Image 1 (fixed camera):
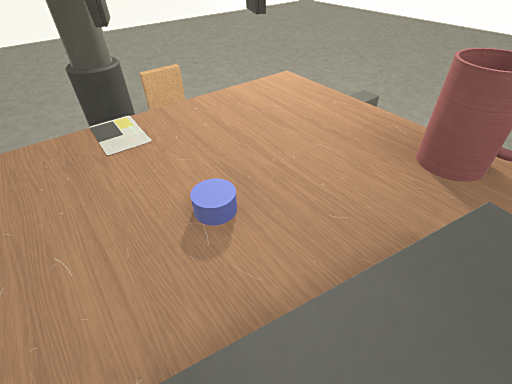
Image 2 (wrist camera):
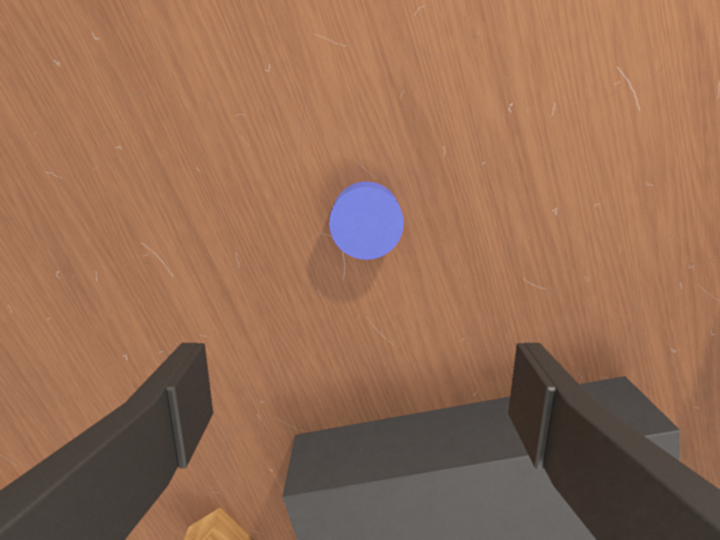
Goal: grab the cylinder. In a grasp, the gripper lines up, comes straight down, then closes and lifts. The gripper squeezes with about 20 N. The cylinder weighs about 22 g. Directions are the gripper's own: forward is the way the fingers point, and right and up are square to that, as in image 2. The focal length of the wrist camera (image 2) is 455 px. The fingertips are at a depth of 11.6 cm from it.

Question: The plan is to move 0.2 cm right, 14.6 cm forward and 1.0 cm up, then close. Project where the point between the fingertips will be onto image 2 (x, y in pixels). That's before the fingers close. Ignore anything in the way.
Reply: [363, 218]

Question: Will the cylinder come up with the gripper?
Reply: Yes.

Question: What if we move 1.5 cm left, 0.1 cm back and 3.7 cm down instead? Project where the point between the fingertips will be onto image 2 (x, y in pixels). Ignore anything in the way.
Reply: [306, 496]

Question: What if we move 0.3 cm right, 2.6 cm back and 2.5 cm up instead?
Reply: [376, 335]

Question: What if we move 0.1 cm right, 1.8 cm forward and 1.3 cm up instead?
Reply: [364, 304]
